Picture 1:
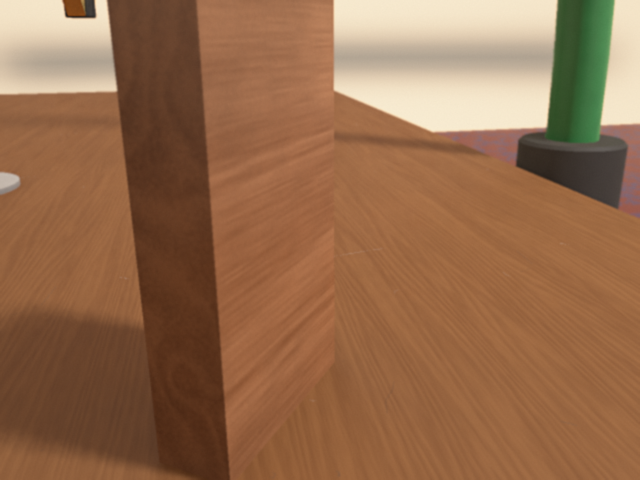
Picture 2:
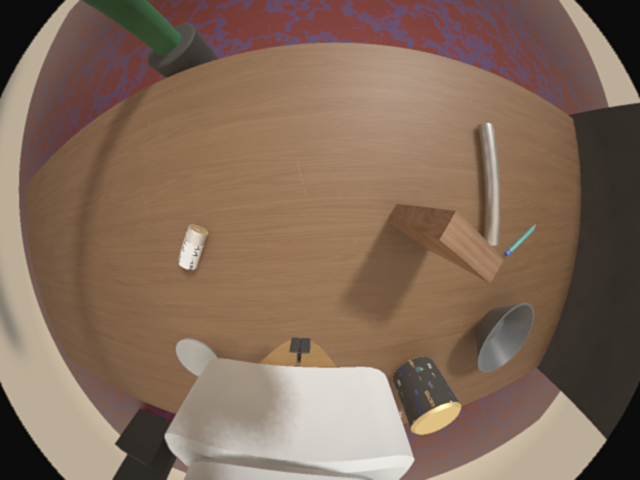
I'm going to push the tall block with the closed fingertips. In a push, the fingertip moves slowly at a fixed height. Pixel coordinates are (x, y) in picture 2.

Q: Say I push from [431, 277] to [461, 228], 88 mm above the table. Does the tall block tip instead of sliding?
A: Yes.
